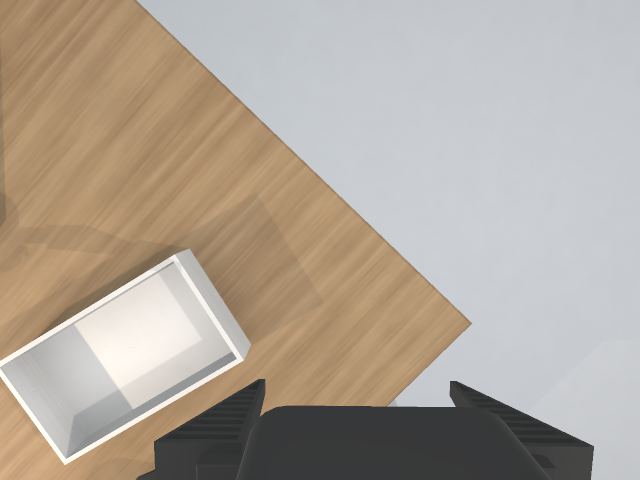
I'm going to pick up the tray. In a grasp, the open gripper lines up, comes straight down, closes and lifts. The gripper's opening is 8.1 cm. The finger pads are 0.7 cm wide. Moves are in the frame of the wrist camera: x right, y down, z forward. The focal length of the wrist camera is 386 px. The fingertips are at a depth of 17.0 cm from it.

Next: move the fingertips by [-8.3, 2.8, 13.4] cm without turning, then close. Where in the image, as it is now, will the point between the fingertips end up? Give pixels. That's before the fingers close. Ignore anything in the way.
[235, 357]

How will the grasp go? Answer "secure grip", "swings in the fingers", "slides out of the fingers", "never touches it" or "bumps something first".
never touches it

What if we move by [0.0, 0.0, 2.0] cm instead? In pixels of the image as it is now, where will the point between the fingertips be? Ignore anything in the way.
[353, 371]

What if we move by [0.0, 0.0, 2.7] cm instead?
[352, 366]

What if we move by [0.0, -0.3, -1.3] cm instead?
[360, 392]
